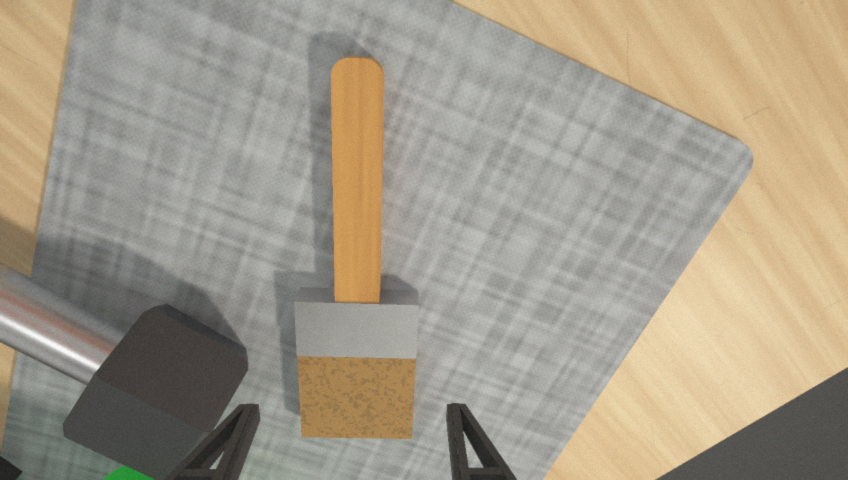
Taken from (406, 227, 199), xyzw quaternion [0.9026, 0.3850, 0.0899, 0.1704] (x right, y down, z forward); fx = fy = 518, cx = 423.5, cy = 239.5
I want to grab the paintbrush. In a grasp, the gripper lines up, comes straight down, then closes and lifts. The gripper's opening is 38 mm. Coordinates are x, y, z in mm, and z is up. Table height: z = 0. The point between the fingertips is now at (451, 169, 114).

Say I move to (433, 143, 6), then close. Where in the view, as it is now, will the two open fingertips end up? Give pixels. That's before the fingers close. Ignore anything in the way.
(254, 237) and (350, 238)

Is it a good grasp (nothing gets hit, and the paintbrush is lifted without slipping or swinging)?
No.

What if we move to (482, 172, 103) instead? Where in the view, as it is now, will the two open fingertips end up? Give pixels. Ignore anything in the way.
(382, 447) and (539, 446)

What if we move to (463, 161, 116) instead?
(278, 472) and (458, 470)

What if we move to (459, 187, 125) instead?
(340, 424) and (550, 424)

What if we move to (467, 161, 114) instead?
(294, 473) and (469, 472)

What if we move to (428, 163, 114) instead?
(149, 361) and (347, 361)
